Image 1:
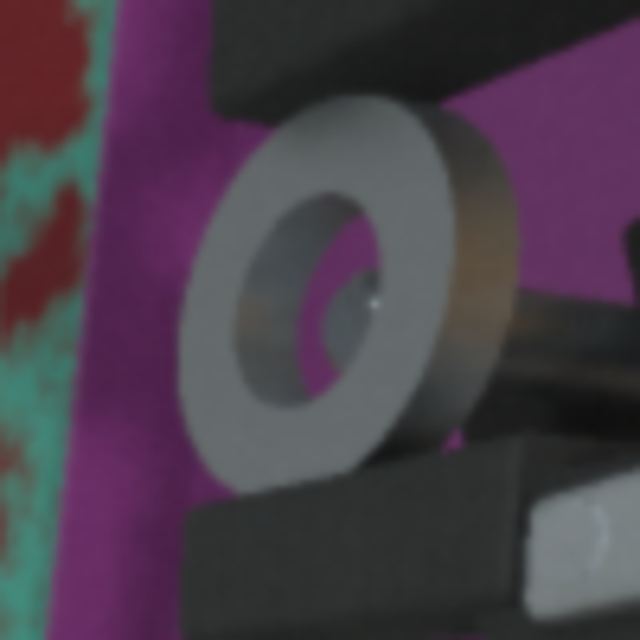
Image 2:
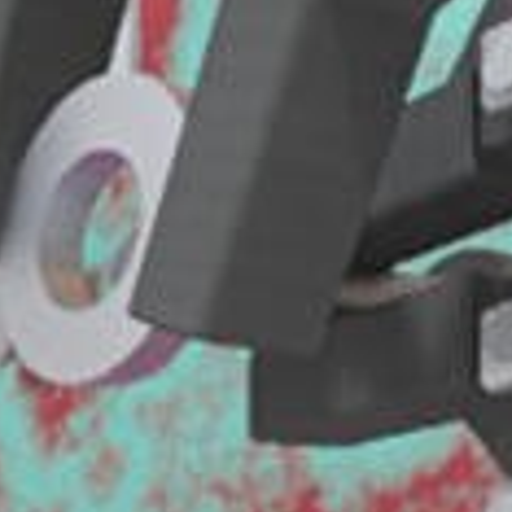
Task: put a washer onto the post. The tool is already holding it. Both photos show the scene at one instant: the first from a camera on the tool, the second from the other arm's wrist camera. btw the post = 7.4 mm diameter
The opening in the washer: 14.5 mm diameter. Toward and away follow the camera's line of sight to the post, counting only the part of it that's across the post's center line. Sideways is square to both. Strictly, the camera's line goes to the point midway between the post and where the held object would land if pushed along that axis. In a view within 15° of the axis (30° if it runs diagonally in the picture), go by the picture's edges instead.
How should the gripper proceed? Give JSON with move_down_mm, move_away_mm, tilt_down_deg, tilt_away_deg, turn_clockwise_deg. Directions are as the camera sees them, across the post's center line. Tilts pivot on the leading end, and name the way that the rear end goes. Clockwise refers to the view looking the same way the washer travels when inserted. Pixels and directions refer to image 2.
{"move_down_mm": 2.2, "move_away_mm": 0.1, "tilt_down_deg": 0, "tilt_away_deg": 0, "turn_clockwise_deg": 0}
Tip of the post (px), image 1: [348, 319]
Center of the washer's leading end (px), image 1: [369, 311]
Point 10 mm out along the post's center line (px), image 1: [228, 303]
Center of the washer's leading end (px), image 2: [133, 240]
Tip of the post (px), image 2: [128, 264]
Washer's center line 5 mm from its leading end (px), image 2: [91, 232]
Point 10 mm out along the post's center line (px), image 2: [42, 250]
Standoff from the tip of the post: 0.2 mm
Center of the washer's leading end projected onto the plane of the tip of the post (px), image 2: [135, 240]
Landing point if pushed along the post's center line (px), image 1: [371, 311]
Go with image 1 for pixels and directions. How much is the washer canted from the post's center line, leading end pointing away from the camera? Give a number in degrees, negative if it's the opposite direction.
0.2
